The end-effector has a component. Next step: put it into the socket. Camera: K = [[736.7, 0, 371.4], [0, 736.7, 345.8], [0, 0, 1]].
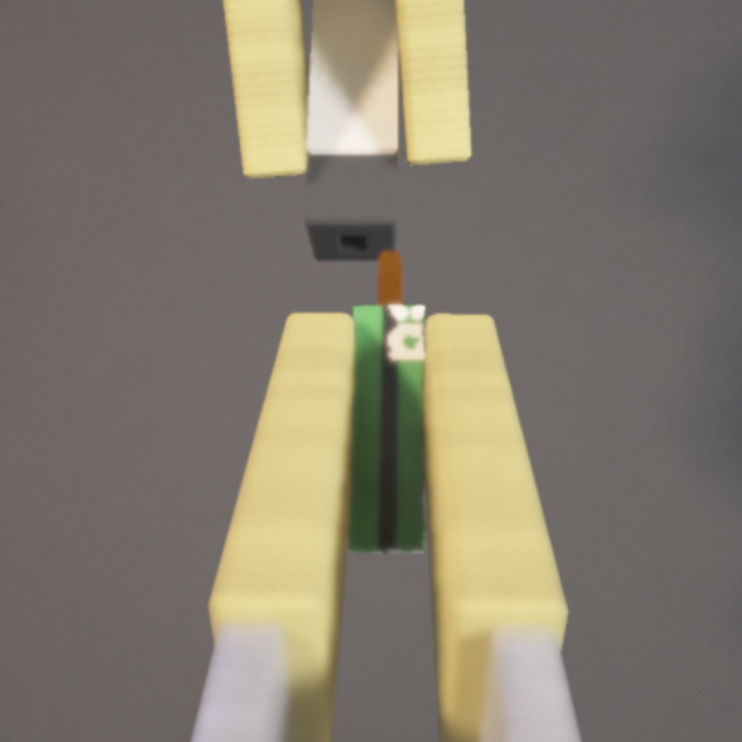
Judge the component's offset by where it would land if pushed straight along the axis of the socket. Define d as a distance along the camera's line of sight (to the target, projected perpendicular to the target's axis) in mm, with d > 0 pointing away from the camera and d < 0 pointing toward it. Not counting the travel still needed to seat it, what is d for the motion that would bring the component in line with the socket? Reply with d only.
3.7

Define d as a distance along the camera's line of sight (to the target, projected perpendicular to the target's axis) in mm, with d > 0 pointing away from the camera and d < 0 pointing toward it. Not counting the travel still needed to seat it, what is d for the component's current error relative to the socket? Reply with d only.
-3.7

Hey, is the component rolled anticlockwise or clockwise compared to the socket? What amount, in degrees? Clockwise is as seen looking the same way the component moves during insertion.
3 degrees anticlockwise

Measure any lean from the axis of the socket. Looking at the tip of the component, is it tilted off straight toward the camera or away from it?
Away

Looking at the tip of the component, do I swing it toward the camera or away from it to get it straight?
Toward
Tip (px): (391, 256)
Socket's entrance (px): (352, 243)
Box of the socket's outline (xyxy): [337, 235, 366, 251]
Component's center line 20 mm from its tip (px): (389, 439)
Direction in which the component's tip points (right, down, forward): [0.02, -0.95, 0.30]
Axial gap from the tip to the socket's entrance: 2.9 mm
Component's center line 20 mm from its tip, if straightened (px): (389, 441)
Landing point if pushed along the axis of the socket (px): (391, 231)
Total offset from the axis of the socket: 5.7 mm
